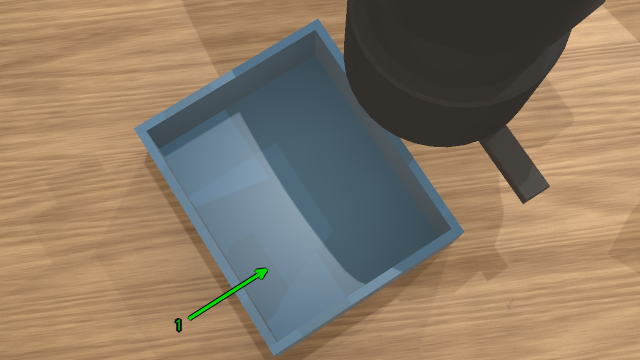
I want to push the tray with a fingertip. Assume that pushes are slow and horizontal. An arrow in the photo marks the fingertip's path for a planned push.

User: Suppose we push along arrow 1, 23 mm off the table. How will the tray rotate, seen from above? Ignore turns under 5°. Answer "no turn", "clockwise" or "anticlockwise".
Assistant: anticlockwise

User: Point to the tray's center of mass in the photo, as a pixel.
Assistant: (298, 190)
